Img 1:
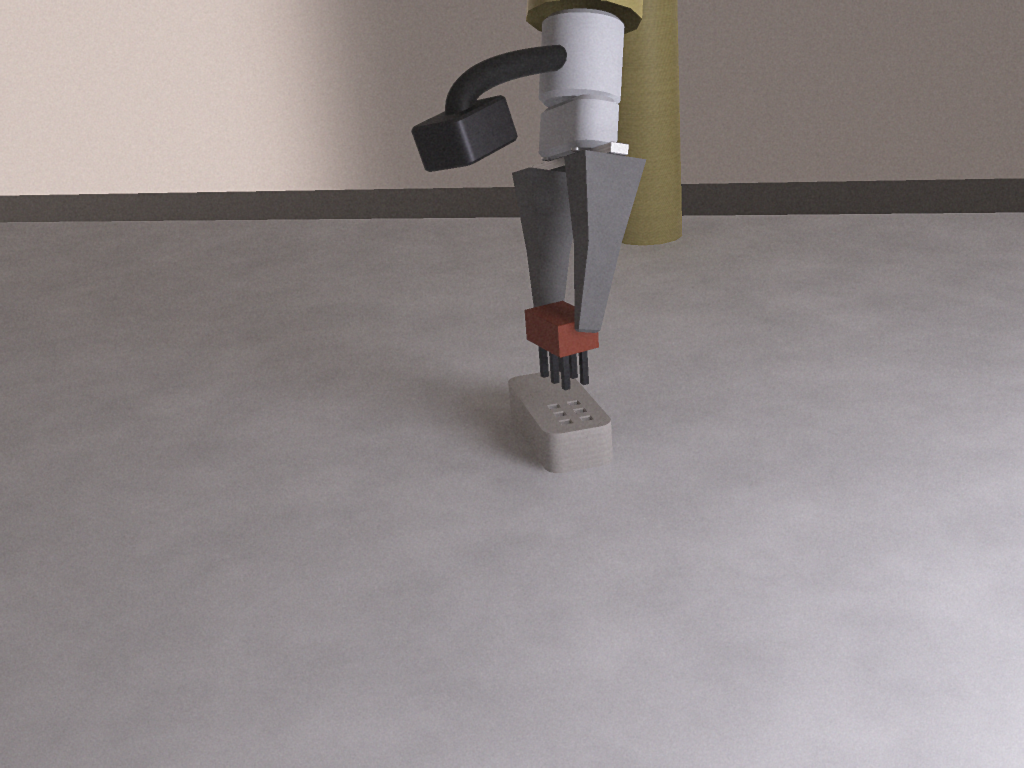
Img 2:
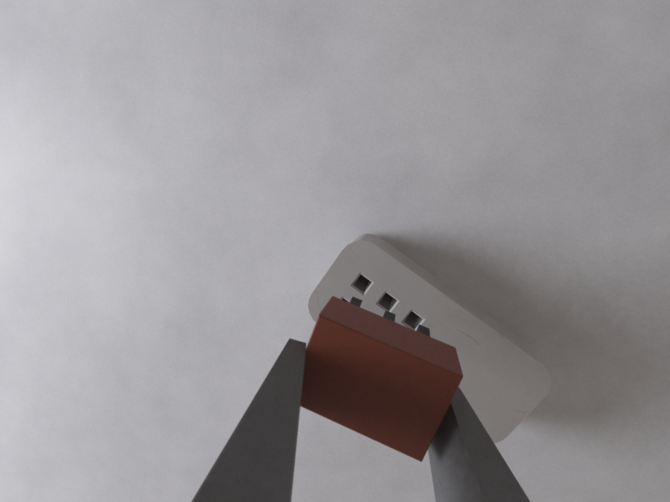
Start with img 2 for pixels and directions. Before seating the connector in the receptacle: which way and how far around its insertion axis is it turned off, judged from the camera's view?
counterclockwise 14°
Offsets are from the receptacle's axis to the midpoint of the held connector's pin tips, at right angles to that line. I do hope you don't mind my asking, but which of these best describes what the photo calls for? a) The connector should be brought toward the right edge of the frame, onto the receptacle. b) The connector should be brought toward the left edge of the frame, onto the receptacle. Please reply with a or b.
b
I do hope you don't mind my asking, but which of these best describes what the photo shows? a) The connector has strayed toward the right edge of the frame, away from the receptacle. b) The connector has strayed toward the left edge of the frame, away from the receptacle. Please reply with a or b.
a
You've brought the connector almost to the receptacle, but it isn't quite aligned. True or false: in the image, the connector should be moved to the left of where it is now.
True
